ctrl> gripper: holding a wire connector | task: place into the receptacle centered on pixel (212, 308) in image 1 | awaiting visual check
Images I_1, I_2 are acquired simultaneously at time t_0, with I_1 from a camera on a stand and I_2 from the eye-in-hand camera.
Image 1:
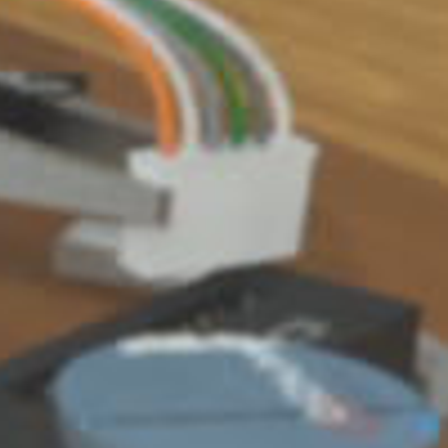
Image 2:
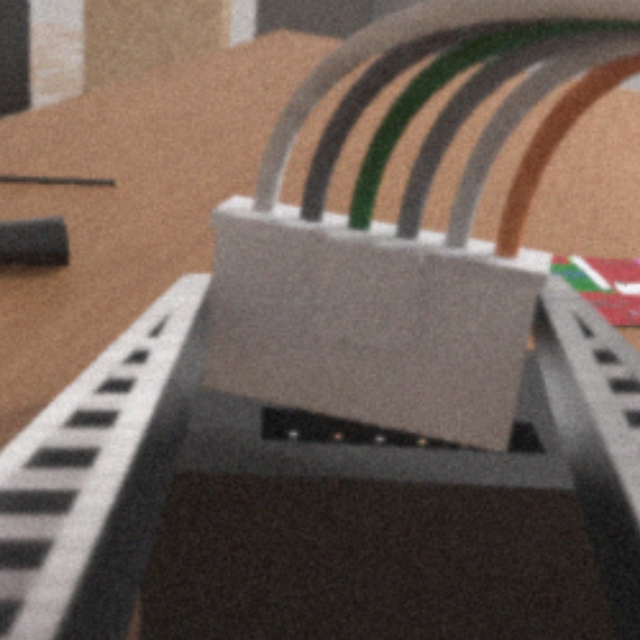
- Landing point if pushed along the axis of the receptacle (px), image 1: (205, 292)
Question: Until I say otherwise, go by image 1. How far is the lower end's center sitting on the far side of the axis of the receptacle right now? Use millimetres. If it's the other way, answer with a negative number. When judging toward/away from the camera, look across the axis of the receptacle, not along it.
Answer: 9.7
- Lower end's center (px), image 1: (208, 260)
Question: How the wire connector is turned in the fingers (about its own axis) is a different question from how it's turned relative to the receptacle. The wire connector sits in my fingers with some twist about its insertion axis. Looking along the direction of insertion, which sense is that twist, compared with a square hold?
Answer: Clockwise
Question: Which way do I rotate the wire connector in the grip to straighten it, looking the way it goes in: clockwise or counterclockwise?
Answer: counterclockwise
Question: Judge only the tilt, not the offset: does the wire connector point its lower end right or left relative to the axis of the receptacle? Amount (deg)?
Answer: Left, 3.1°
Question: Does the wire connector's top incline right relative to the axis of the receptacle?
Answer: Yes
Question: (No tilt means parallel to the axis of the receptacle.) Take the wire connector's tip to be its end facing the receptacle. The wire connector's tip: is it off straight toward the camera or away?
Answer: Away, by 2.6°.
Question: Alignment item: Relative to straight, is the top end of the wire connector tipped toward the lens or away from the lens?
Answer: The top end is tipped 2.6° toward the lens.
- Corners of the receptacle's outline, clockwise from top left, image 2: (260, 406), (531, 422), (547, 455), (260, 440)
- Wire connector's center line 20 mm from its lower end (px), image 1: (222, 165)
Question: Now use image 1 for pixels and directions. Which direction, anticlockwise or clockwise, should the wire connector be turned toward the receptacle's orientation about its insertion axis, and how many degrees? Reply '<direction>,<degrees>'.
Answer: anticlockwise,18.7
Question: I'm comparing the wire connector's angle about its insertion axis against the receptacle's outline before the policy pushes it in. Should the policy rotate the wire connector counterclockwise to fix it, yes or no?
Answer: Yes.
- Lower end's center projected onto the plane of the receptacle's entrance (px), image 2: (351, 451)
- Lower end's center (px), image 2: (358, 406)
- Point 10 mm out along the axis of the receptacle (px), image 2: (413, 366)
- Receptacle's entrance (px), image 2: (403, 430)
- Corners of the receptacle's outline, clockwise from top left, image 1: (139, 326), (243, 281), (281, 291), (178, 338)
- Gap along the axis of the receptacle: 6.8 mm
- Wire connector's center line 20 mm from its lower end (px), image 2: (378, 259)
